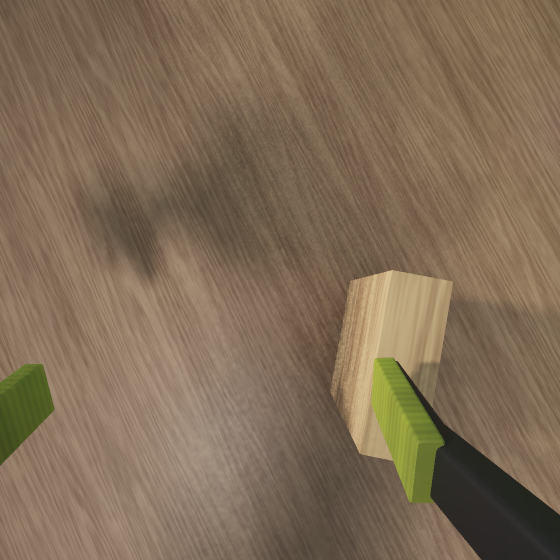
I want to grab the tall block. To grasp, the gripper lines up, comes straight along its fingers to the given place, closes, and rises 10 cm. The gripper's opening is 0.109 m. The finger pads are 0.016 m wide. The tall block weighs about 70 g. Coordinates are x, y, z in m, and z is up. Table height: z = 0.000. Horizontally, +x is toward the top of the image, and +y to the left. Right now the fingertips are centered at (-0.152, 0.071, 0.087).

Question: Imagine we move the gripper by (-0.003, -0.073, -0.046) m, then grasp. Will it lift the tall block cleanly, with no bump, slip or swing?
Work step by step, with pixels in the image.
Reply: Open fingertips: (271, 368) and (505, 364)
Their height above the table: 0.042 m
Way in: clear.
The fingers overlap it by 0.044 m from their tips.
Width at the pads: 0.026 m
Once gripped, the pads press on it head-on.
Weight: about 70 g
Center of mass: (376, 349)
The pads can hold that.
Answer: Yes
